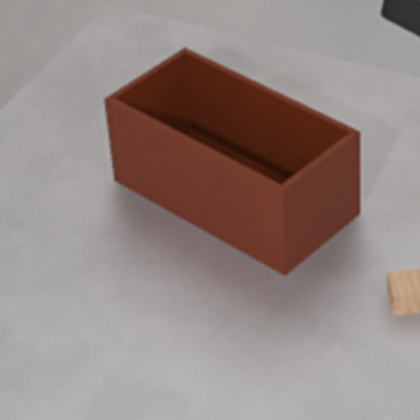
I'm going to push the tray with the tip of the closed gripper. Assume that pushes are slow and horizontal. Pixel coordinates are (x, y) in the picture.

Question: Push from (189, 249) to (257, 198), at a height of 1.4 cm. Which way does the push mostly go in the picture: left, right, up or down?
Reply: right

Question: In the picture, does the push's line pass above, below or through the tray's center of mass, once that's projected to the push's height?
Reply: Below it

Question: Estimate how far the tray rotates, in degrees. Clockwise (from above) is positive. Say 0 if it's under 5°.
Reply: -28
